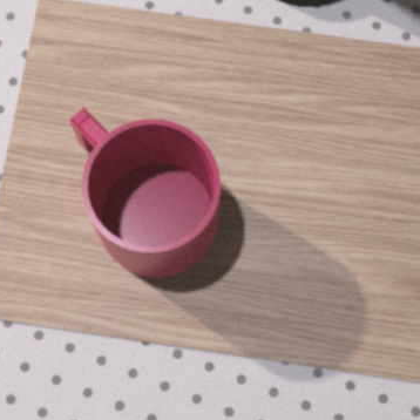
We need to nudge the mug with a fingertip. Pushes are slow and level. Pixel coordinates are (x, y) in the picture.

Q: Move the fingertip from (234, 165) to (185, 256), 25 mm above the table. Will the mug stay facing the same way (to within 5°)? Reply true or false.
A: false

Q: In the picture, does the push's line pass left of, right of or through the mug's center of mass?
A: Right of it

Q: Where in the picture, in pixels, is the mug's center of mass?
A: (148, 198)

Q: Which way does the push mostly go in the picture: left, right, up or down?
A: down
